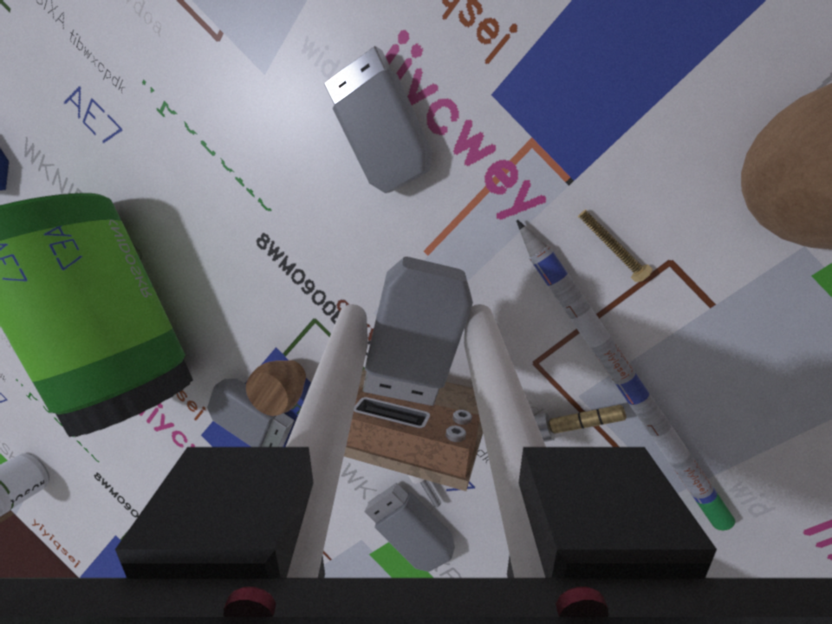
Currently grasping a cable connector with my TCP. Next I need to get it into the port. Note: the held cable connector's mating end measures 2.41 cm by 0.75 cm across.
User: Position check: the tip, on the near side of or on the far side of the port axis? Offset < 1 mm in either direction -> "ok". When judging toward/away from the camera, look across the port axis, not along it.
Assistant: Near side

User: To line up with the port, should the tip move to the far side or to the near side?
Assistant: Far side

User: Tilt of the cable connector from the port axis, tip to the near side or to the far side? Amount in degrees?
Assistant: 7 degrees to the far side

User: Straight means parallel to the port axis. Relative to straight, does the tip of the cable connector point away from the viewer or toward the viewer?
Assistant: away

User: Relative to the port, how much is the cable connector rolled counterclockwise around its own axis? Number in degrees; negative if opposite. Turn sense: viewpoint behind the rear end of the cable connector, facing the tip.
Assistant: 18

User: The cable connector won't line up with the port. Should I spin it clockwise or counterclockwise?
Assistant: Spin it 18° clockwise.

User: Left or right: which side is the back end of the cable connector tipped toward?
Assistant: Right

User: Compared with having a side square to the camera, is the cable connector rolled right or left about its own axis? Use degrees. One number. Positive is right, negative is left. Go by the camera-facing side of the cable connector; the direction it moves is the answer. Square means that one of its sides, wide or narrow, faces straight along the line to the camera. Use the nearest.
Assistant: 8

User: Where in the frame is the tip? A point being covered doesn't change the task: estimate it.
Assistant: [398, 392]

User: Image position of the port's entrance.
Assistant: [391, 411]

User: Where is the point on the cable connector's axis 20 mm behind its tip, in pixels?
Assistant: [413, 342]

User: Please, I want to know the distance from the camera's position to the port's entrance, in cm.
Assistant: 15.6 cm

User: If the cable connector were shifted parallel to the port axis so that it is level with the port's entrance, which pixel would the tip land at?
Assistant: [397, 420]

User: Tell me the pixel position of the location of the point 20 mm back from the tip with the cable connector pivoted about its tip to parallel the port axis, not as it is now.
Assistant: [402, 337]

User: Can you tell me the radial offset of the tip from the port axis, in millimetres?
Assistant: 5.1

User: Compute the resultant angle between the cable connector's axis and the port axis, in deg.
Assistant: 12
